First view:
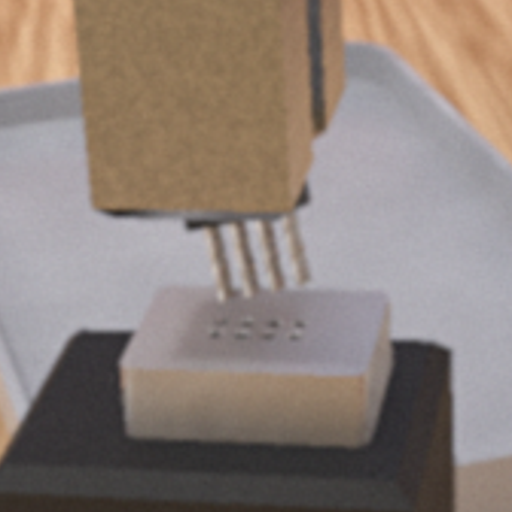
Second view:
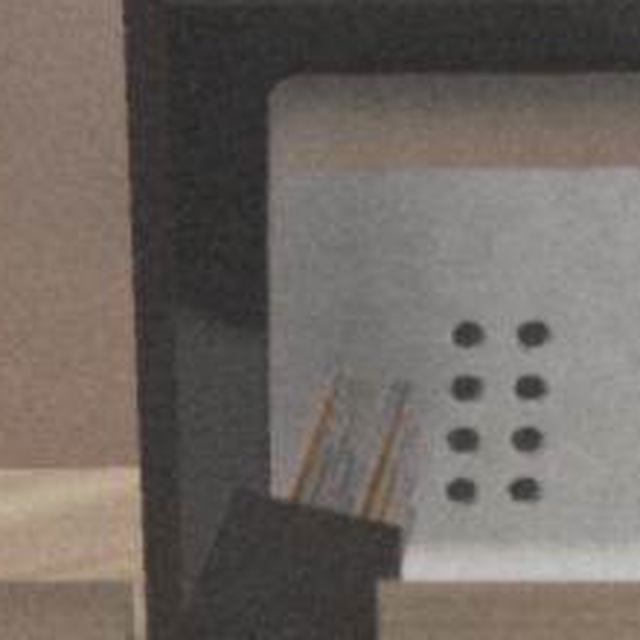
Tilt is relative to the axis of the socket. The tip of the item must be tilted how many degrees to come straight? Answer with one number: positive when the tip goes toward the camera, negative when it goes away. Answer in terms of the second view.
-11.1°

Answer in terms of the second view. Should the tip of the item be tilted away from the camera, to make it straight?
Yes

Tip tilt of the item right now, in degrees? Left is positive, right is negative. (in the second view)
-19.0°

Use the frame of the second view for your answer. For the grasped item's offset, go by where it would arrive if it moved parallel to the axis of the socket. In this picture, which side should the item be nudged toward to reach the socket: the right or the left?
It should be nudged toward the right.
